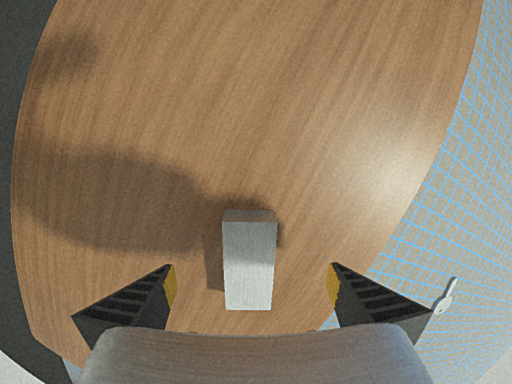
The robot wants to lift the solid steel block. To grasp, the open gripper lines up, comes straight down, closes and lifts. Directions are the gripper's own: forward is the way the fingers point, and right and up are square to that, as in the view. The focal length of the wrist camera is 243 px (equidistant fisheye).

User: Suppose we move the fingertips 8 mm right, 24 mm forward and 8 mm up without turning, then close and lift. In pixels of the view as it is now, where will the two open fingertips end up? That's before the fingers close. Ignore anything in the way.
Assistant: (196, 243) and (330, 241)

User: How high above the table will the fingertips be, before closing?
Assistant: 8 mm

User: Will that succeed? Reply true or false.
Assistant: true

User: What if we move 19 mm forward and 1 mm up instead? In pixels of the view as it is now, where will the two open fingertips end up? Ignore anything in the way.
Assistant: (183, 256) and (319, 255)

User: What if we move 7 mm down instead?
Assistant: (178, 286) and (325, 284)

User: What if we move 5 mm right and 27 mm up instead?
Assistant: (177, 233) and (342, 231)
